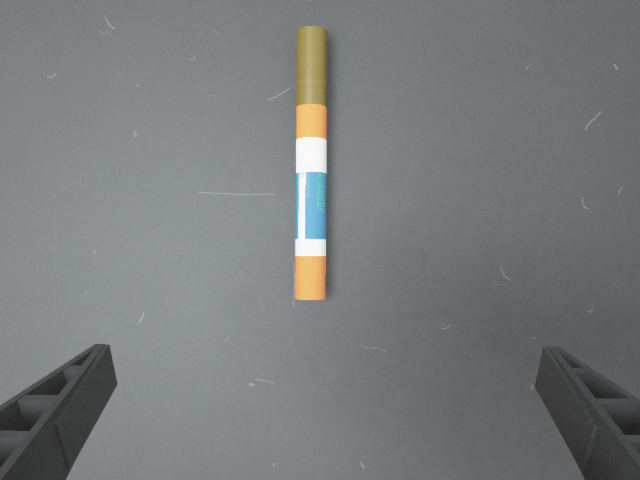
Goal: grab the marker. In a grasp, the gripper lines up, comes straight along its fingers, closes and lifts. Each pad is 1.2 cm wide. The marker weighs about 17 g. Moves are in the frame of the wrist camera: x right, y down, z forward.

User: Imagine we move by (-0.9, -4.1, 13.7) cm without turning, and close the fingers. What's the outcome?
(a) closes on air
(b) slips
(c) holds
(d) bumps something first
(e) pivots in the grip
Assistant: c

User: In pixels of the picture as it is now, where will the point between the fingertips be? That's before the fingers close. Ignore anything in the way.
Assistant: (306, 222)

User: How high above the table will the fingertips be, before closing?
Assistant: 1.1 cm
